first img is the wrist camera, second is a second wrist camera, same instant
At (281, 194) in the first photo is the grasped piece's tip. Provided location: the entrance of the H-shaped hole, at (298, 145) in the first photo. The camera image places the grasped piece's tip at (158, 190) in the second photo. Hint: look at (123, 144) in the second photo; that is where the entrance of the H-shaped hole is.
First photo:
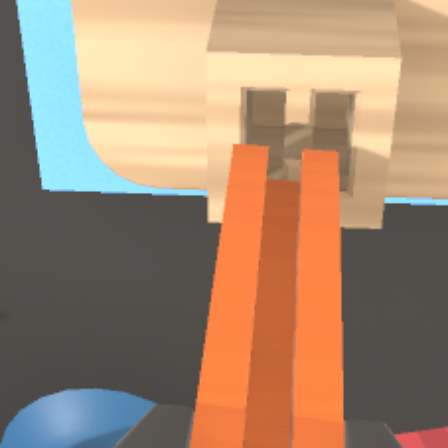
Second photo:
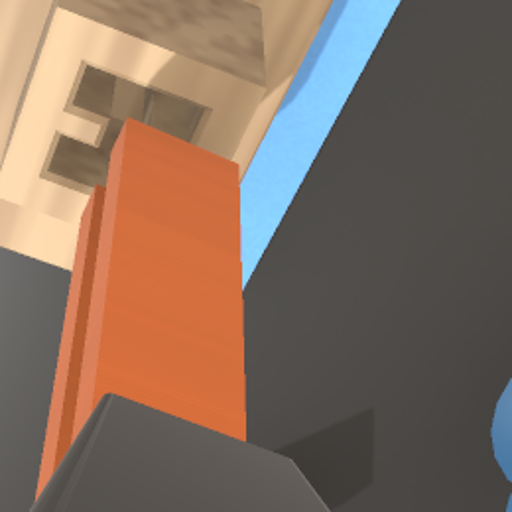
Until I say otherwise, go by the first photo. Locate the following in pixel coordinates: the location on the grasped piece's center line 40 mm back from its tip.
(268, 409)
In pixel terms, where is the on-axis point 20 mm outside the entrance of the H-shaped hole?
(294, 232)
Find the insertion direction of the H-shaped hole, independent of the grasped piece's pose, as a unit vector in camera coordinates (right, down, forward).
[0.07, -0.67, 0.74]
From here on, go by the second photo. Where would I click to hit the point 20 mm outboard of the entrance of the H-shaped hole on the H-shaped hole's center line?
(111, 246)
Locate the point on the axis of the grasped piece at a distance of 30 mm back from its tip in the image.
(145, 366)
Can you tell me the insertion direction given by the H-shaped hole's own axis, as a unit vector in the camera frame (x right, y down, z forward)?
[0.07, -0.67, 0.74]
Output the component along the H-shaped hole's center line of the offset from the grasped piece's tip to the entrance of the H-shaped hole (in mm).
4 mm
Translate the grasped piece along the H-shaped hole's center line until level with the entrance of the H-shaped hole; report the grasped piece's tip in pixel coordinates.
(159, 173)
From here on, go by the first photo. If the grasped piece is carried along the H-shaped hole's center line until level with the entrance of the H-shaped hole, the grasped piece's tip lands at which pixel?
(282, 180)
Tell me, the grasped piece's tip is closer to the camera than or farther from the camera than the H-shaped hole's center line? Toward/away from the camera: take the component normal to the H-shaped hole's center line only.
Farther
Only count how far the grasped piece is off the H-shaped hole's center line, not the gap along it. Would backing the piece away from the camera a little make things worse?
Yes
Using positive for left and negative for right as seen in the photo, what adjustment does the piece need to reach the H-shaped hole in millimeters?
-2 mm
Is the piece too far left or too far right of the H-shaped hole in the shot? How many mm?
Left, 2 mm
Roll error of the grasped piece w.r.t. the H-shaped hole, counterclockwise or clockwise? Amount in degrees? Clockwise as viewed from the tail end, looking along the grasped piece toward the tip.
Clockwise, 2°
